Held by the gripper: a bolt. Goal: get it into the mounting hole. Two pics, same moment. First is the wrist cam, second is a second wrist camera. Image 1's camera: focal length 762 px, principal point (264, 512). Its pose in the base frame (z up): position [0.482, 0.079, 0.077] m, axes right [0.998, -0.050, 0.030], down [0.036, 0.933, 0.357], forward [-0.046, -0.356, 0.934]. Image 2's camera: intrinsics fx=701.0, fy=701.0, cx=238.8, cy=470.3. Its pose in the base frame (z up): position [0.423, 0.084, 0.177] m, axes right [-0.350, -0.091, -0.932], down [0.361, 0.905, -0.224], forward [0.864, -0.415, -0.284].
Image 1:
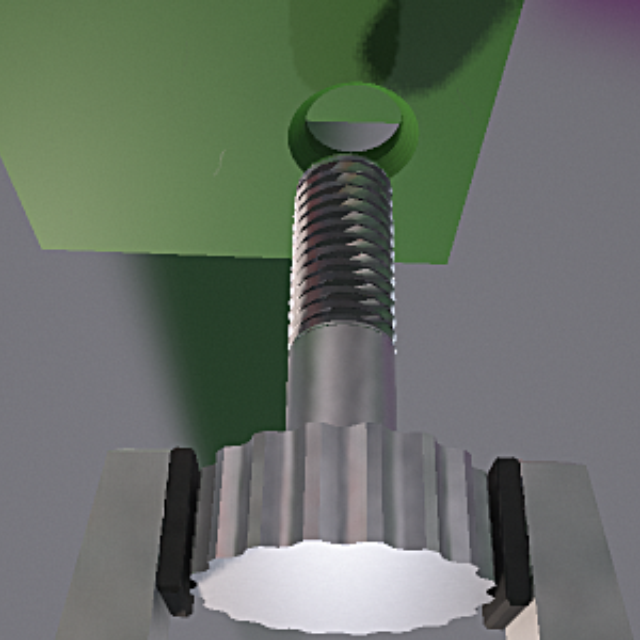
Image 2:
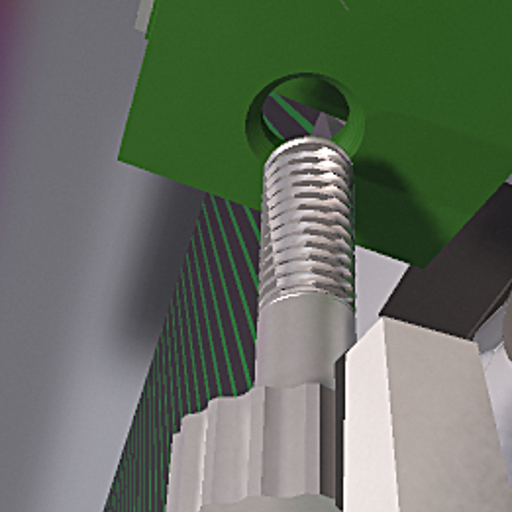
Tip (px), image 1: (343, 190)
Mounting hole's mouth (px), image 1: (352, 139)
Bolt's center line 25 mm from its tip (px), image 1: (341, 361)
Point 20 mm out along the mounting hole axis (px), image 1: (347, 268)
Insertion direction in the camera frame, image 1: [0.07, -0.93, 0.35]
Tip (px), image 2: (308, 171)
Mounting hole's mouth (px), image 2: (304, 129)
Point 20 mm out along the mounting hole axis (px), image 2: (297, 237)
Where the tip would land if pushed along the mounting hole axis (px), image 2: (310, 125)
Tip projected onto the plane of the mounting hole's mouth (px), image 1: (345, 136)
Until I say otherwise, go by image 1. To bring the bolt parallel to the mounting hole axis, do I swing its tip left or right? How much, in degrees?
1 degree right
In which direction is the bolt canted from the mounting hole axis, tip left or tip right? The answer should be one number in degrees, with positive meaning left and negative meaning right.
1
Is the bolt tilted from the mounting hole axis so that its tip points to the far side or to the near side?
Far side
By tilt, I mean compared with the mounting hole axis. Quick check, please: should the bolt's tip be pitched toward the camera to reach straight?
Yes
